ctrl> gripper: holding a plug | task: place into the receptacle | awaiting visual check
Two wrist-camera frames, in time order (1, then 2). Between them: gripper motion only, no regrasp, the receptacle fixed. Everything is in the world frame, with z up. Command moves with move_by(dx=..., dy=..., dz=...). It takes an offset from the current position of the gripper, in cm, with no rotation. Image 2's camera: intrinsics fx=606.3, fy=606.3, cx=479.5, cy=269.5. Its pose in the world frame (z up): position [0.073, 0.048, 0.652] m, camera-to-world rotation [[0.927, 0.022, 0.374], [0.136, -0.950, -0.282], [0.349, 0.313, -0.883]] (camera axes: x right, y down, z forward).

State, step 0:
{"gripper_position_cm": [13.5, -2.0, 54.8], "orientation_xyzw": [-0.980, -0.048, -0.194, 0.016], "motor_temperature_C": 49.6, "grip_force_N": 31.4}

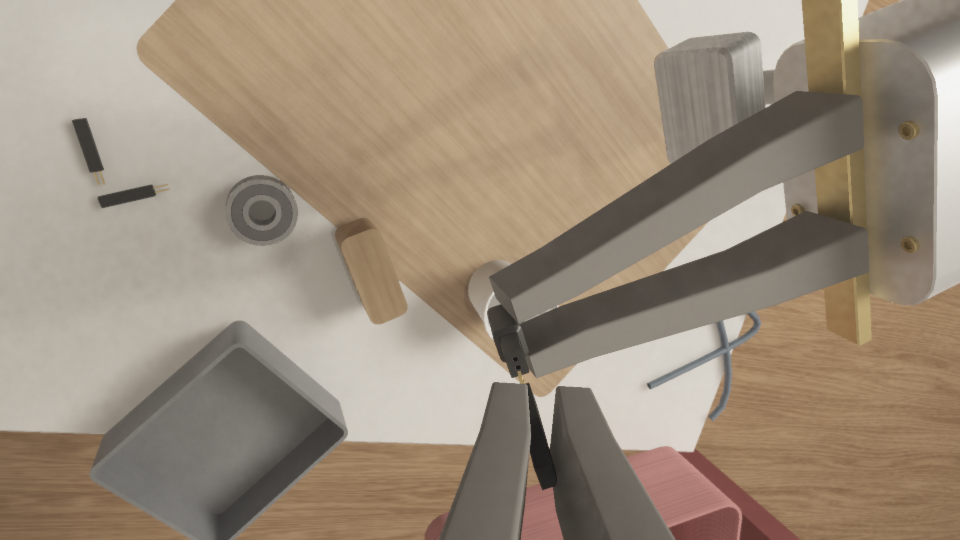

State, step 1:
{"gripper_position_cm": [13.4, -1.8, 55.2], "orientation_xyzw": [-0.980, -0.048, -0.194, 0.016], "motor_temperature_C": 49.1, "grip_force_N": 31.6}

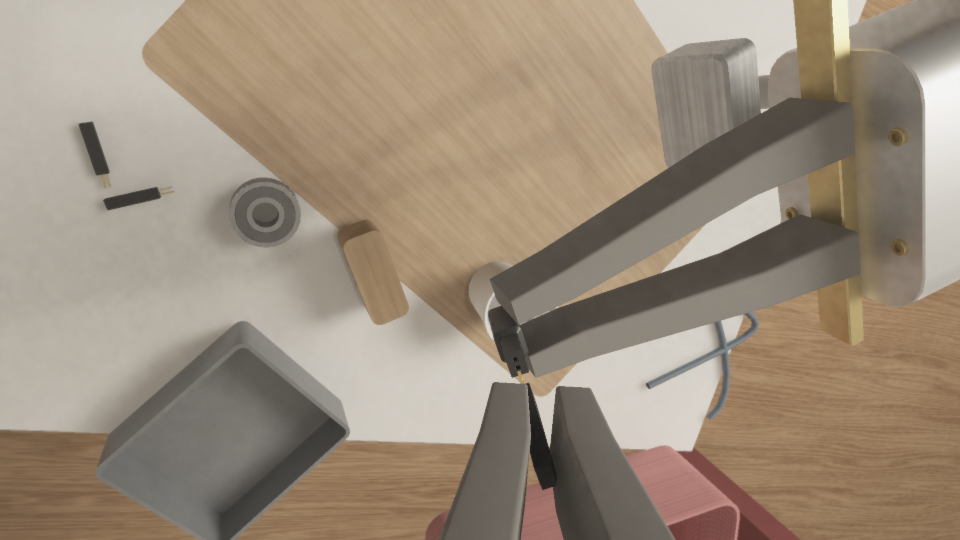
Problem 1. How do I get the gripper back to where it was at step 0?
move_by(dx=0.1, dy=-0.2, dz=-0.4)
